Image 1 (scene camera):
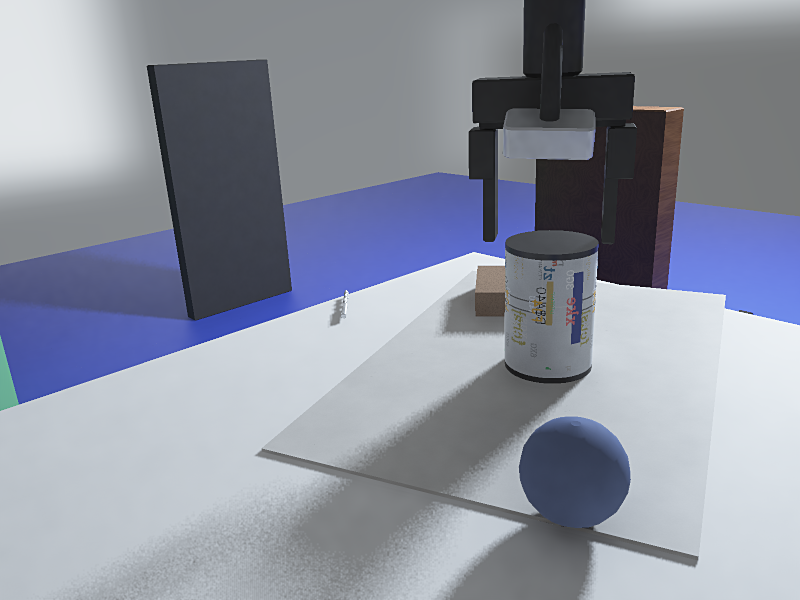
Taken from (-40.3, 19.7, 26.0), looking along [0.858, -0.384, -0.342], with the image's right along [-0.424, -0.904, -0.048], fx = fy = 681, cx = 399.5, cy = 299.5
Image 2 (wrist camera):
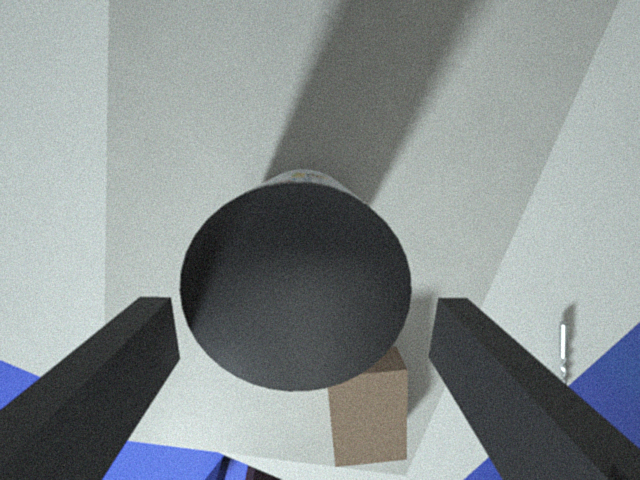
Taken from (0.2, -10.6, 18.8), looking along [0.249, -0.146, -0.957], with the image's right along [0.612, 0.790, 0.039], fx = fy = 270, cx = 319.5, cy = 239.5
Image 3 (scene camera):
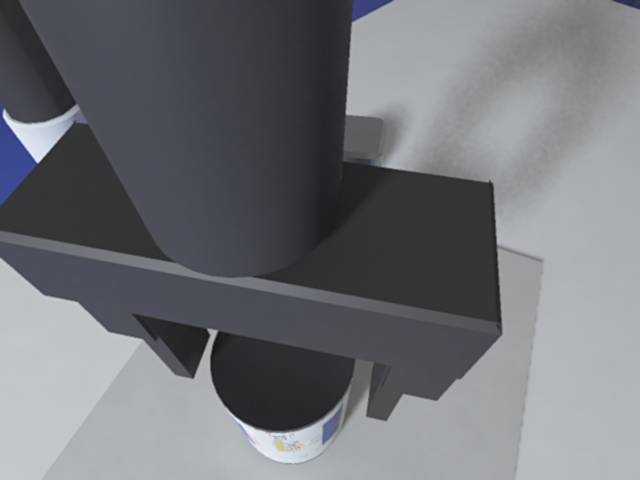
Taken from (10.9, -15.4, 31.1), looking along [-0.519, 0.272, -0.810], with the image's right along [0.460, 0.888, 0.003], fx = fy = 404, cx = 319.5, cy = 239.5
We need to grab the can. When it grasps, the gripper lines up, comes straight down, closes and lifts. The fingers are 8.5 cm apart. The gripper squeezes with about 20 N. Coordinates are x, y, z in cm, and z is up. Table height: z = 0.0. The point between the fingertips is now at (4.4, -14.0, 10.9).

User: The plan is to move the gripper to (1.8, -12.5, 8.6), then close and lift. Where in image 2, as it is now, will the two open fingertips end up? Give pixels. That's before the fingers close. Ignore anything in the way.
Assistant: (182, 221) and (404, 224)

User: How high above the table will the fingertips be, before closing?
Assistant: 8.6 cm

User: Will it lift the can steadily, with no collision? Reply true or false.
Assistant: true

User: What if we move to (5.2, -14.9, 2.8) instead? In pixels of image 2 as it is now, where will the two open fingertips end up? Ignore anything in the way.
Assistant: (237, 267) and (371, 268)

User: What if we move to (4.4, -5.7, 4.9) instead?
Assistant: (353, 163) and (518, 167)

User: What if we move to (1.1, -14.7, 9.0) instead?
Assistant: (120, 245) and (350, 248)

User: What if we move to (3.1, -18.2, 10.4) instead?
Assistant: (72, 358) and (312, 356)

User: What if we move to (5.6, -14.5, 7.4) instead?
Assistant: (225, 304) and (404, 304)

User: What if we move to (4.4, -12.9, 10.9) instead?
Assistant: (203, 306) and (459, 306)

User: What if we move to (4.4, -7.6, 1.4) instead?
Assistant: (320, 181) and (452, 184)

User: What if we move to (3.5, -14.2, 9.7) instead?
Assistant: (172, 293) and (401, 294)
